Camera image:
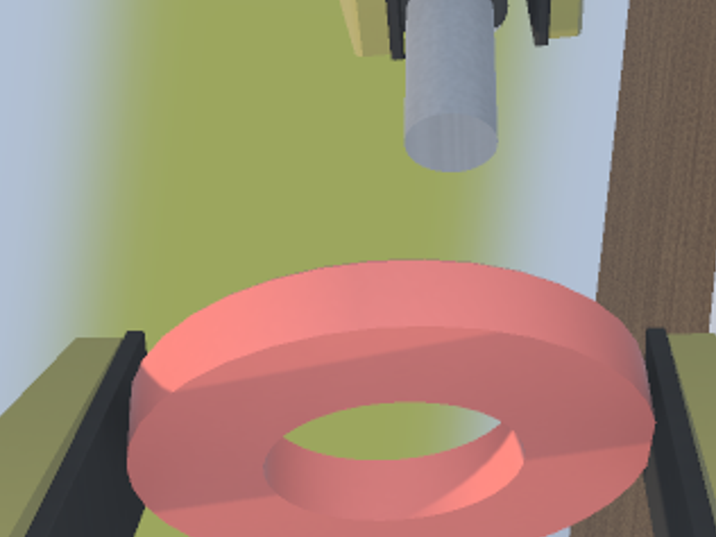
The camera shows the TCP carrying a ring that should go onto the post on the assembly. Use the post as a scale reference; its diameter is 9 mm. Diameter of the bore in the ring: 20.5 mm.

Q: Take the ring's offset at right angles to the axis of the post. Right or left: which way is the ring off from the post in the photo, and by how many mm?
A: Left, 5.2 mm
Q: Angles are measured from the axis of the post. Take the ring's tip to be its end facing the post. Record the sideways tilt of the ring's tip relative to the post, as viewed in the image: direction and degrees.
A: Left, 4°
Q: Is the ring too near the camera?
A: Yes
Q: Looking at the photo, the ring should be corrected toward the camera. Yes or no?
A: No
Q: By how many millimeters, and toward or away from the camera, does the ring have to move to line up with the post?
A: 5.1 mm away from the camera.
